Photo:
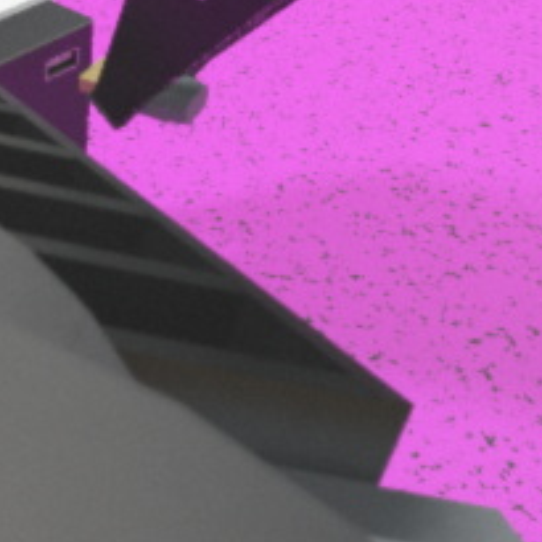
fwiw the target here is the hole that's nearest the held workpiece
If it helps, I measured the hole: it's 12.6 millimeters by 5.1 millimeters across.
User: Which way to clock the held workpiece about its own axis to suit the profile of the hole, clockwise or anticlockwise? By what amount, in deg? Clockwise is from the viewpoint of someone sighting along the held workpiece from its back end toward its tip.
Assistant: clockwise, 4 deg
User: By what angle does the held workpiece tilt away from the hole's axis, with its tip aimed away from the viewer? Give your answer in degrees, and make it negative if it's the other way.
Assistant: -8
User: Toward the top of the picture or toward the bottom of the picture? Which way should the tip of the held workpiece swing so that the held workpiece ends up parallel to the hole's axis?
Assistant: up
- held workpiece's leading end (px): [90, 73]
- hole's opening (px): [62, 64]
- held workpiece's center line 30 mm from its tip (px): [196, 104]
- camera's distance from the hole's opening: 28.1 cm
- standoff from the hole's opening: 11.2 mm
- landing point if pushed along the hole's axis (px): [59, 58]
